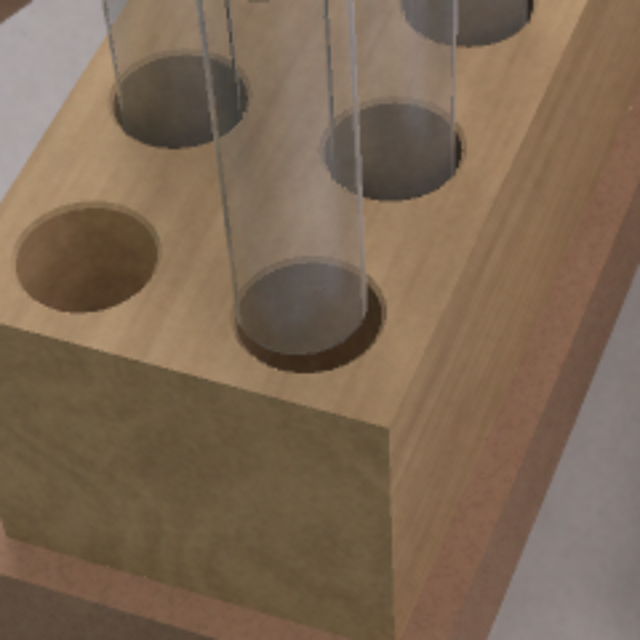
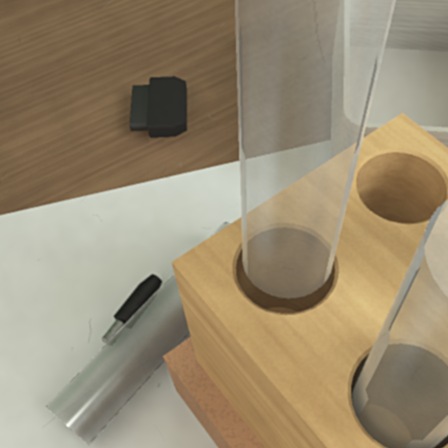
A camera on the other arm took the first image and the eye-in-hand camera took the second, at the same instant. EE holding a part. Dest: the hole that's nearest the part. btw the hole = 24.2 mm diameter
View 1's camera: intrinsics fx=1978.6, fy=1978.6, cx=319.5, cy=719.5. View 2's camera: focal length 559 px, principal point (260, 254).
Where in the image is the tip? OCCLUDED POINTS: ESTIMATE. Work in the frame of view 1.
(301, 308)
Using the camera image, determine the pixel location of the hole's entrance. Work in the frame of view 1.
(308, 313)
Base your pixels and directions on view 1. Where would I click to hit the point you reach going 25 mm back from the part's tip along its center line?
(291, 195)
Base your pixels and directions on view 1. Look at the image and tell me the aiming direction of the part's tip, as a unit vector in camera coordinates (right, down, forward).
[0.05, 0.52, 0.85]
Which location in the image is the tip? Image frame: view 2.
(287, 260)
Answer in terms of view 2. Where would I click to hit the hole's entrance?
(285, 266)
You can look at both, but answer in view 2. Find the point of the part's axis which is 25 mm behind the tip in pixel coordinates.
(293, 196)
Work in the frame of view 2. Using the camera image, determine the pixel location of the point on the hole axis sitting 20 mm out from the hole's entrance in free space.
(289, 218)
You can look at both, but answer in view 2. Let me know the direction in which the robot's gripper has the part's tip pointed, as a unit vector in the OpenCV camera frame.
[-0.01, 0.52, 0.85]
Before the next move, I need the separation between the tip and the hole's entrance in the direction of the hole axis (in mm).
1.4
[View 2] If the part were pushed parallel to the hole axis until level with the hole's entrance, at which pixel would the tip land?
(287, 263)
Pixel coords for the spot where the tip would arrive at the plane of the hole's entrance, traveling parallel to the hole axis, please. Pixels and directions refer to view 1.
(301, 314)
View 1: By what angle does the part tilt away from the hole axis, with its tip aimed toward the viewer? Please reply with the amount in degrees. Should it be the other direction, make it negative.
0
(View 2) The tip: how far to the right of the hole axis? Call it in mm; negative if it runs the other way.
+0.3
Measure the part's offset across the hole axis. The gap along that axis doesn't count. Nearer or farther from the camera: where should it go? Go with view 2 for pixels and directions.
nearer
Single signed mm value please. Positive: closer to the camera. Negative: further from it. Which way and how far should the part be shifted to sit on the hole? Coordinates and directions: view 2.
1.1
